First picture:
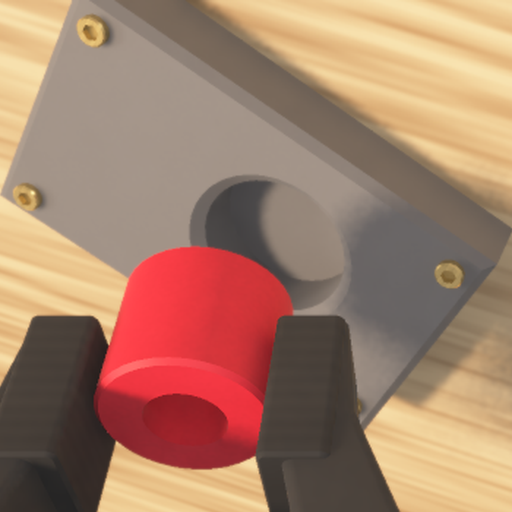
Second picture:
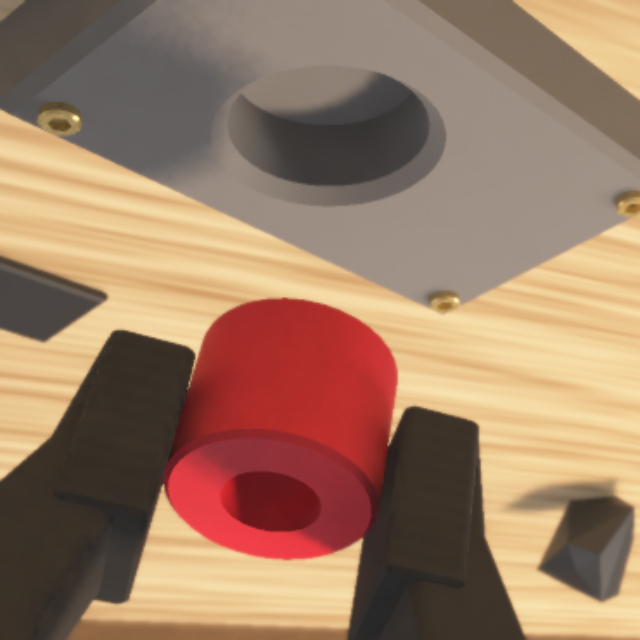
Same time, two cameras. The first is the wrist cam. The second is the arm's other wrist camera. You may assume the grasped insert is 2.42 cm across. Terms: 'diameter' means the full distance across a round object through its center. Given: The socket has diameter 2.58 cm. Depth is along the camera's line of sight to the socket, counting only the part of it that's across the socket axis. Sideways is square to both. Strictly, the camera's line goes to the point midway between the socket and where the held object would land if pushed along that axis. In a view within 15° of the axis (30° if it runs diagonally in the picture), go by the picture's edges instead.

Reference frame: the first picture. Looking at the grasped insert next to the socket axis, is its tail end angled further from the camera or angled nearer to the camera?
Further
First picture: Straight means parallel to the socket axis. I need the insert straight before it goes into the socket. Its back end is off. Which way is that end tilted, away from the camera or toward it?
Away from the camera.
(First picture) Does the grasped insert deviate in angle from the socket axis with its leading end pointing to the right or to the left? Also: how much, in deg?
Left, 19°
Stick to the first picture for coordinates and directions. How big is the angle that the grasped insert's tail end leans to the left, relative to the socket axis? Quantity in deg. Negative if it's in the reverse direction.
-19
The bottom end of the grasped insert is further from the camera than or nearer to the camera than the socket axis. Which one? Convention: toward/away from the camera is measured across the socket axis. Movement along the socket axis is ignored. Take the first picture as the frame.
Nearer
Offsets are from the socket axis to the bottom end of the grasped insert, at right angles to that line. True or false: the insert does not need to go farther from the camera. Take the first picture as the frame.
False
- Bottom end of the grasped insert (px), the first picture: (210, 306)
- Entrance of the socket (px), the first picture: (269, 253)
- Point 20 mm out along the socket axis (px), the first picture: (220, 315)
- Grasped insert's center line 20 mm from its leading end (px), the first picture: (186, 414)
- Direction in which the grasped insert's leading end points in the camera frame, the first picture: [0.00, -0.75, 0.66]
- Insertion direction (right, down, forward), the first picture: [0.24, -0.57, 0.79]
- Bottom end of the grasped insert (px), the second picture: (300, 368)
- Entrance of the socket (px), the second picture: (331, 141)
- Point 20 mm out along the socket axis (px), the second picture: (339, 274)
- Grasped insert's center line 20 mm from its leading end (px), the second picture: (272, 495)
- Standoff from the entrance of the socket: 29.2 mm
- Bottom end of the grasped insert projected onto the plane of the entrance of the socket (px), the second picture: (291, 174)
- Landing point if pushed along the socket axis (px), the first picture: (285, 214)
